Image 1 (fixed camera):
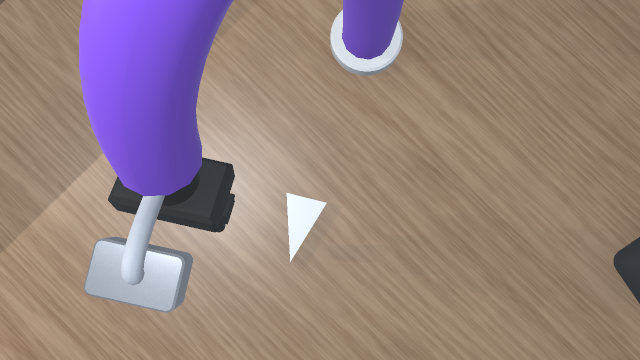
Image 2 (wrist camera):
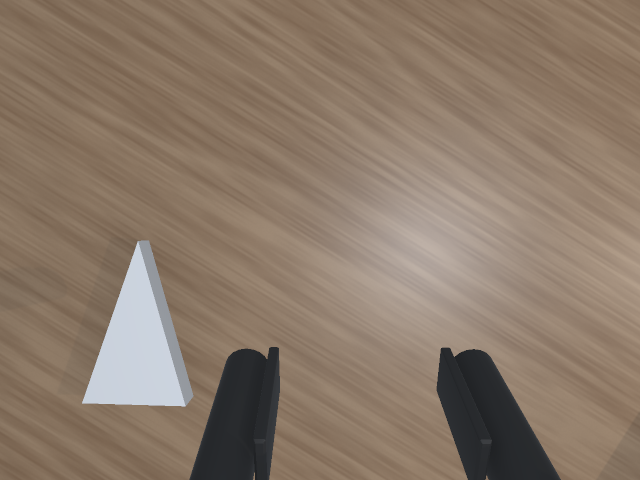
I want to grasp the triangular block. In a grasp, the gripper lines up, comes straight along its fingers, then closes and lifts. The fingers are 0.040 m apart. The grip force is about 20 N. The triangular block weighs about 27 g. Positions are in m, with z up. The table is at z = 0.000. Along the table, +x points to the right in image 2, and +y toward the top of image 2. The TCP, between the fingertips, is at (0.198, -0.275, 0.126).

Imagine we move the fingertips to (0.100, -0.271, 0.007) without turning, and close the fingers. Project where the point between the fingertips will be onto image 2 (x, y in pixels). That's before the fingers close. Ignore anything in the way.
(143, 293)

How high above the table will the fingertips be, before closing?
0.007 m

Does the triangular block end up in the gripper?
Yes.

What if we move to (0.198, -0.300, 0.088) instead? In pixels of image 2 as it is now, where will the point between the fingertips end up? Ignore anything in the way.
(349, 410)

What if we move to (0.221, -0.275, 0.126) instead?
(448, 368)

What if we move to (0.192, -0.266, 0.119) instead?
(334, 328)

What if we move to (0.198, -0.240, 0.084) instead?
(348, 230)

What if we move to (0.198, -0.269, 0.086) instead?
(349, 318)
